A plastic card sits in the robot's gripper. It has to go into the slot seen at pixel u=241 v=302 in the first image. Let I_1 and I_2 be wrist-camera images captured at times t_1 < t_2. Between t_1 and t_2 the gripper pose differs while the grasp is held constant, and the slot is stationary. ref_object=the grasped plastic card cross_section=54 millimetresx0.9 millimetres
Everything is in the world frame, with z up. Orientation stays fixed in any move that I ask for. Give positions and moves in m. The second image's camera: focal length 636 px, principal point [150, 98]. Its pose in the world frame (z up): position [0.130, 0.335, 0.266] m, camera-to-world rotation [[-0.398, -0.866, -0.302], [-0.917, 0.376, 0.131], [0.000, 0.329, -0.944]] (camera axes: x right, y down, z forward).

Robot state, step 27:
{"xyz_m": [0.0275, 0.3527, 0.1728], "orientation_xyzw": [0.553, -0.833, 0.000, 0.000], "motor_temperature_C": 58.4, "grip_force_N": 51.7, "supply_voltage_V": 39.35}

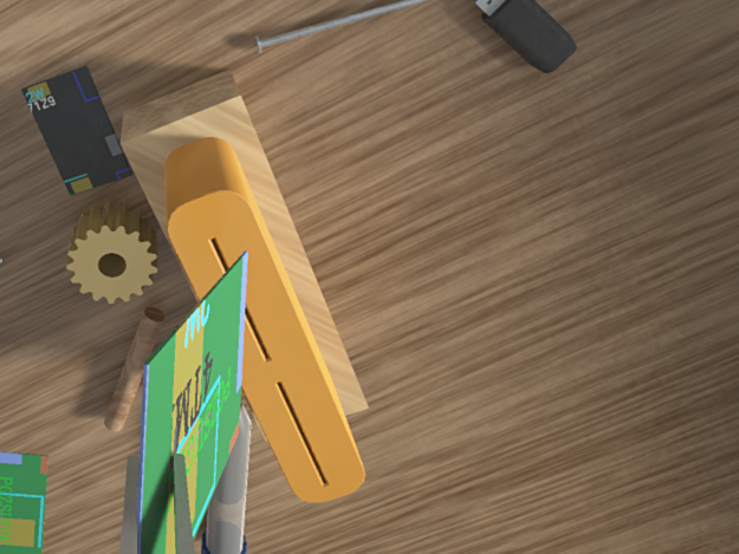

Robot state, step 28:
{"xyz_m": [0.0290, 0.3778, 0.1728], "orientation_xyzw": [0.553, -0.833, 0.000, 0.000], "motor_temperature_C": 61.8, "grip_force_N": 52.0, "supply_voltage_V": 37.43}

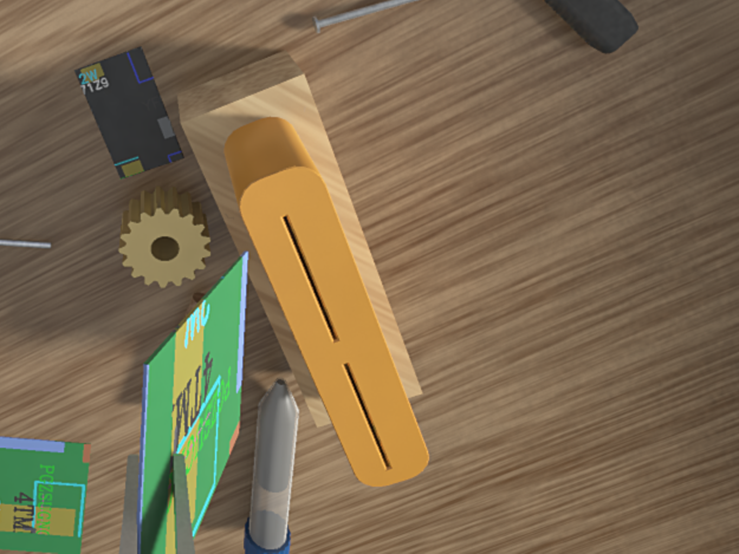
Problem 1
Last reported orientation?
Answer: [0.553, -0.833, 0.000, 0.000]
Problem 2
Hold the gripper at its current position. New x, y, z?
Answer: [0.0290, 0.3778, 0.1728]
